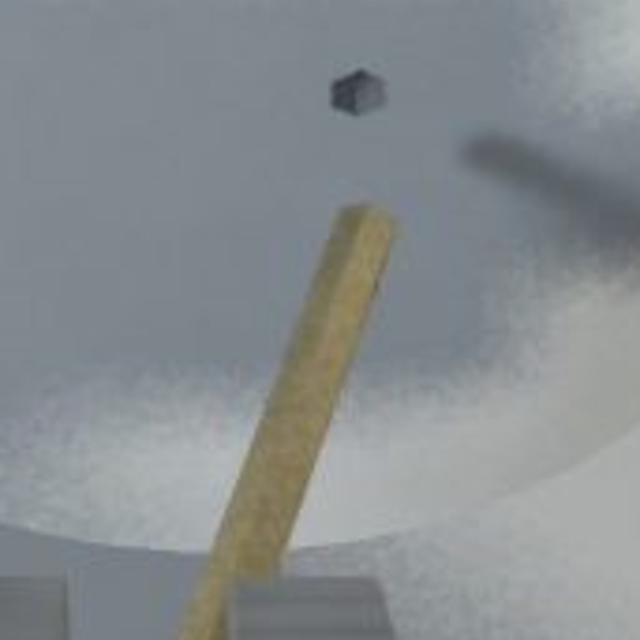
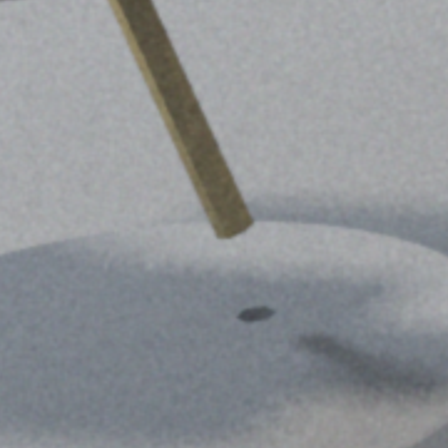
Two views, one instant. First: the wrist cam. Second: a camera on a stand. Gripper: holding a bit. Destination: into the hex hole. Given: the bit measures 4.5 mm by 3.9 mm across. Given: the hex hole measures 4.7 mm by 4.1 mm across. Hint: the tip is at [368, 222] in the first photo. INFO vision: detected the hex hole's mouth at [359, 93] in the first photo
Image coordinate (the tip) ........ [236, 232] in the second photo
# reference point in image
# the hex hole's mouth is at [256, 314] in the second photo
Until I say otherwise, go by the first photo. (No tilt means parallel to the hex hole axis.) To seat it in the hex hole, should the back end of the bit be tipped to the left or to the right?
right
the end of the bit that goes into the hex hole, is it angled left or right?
right
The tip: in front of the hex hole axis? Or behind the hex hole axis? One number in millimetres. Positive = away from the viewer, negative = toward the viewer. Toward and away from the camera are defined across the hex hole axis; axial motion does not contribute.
+1.8
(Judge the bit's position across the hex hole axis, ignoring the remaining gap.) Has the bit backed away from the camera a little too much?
Yes
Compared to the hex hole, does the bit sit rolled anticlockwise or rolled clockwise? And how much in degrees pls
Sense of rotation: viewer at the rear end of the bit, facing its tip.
Clockwise, 1 degree
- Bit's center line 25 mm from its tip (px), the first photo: [262, 512]
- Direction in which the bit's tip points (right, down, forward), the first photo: [0.32, -0.68, 0.66]
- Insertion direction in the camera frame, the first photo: [0.00, -0.72, 0.70]
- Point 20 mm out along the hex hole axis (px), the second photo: [233, 147]
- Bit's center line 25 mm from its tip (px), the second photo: [142, 28]
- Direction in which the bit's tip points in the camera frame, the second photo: [0.41, 0.90, 0.18]
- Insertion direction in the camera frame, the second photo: [0.12, 0.94, 0.33]
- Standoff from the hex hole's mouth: 10.6 mm
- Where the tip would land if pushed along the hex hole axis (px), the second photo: [248, 320]
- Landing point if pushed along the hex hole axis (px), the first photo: [357, 112]
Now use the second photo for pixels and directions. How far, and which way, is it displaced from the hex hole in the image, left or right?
0.9 mm left
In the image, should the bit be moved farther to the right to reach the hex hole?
Yes
